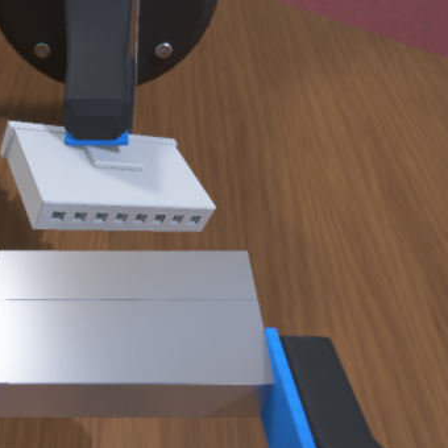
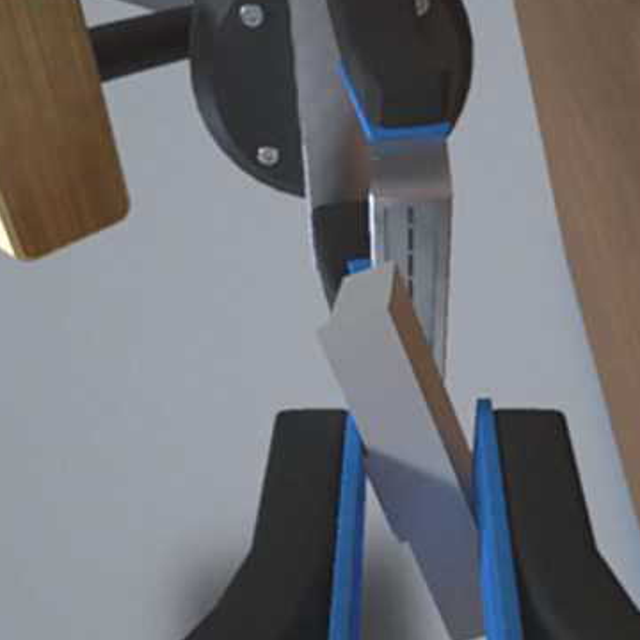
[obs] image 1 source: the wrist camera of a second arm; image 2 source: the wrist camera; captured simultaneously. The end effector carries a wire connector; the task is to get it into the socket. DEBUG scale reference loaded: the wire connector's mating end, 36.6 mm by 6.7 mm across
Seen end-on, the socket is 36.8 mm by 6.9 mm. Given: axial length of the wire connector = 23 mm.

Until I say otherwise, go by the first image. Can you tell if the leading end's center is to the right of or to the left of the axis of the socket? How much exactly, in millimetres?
2 mm right
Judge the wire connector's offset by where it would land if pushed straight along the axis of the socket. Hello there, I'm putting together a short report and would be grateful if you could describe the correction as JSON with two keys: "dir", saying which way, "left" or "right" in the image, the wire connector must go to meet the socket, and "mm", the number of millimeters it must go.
{"dir": "left", "mm": 2}
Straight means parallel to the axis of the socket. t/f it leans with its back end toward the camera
true
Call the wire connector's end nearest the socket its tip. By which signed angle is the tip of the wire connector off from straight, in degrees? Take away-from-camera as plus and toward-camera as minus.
+2°
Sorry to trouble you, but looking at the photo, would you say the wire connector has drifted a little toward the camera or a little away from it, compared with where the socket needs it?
away
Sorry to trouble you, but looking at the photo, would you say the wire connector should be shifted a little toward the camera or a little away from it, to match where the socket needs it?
toward
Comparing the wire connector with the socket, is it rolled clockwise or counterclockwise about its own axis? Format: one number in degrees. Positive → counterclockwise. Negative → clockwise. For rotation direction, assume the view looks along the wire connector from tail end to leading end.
21
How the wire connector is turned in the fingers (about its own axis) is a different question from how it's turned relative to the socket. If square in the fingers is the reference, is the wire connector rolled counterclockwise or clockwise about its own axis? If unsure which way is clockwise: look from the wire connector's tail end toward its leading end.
counterclockwise
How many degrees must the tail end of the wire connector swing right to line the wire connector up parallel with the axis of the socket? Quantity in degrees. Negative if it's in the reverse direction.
20
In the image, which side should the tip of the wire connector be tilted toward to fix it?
Left
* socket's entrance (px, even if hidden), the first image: (121,269)
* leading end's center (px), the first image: (130,218)
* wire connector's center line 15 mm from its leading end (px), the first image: (104,167)
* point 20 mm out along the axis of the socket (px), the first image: (120,189)
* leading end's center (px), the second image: (421,395)
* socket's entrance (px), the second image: (410,320)
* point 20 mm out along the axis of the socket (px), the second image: (412,422)
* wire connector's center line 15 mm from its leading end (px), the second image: (422,452)
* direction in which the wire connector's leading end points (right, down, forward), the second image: [0.03, -0.30, 0.96]
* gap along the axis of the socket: 13 mm
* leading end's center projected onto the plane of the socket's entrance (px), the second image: (419,330)
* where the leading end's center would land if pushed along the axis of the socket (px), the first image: (132,274)
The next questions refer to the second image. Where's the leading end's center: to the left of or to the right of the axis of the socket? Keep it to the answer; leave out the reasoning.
right
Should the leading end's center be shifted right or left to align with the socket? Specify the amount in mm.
1 mm left
